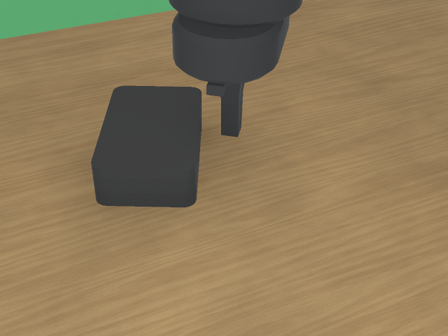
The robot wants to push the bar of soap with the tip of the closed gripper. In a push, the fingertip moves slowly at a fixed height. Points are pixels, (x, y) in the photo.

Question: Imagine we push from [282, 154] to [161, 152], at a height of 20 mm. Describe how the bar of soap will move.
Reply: It slides, and turns clockwise by about 20° (seen from above).

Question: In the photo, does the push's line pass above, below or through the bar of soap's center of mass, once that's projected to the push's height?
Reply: Below it
